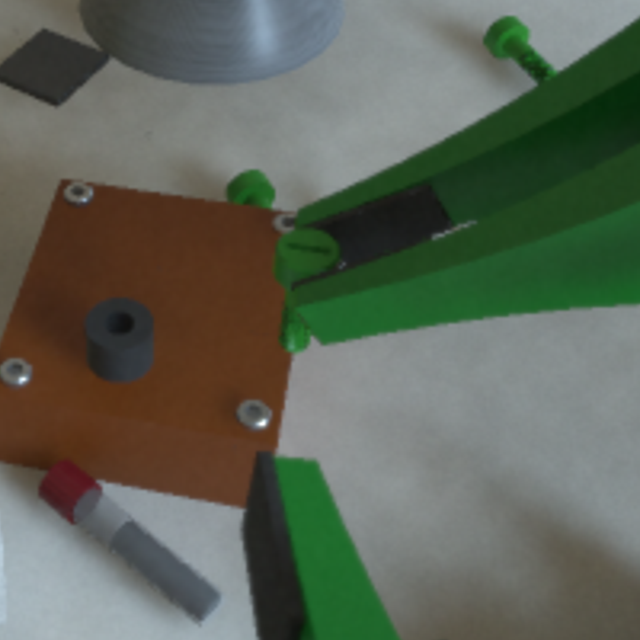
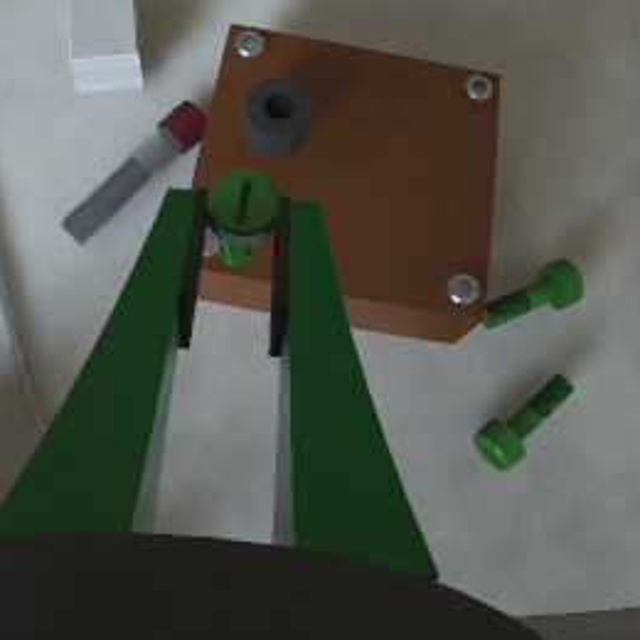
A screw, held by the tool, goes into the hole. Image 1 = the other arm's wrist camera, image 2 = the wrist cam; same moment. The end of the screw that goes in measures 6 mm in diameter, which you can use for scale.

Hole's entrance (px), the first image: (119, 323)
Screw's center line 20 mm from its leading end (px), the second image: (242, 211)
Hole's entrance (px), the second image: (278, 106)
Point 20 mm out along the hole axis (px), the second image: (286, 55)
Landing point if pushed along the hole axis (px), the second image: (234, 260)

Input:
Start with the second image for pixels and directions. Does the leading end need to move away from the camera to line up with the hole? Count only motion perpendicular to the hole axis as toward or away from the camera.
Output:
Yes
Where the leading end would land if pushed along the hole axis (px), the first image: (291, 361)
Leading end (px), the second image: (235, 250)
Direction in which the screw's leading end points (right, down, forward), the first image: [0.03, 0.69, 0.72]
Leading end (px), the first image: (294, 342)
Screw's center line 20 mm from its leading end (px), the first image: (305, 267)

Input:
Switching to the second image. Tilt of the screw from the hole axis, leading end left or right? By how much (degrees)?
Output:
Left, 1.5°
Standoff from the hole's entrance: 0.0058 m

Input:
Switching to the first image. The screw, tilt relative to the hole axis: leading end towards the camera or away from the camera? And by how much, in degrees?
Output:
Towards, 1.5°
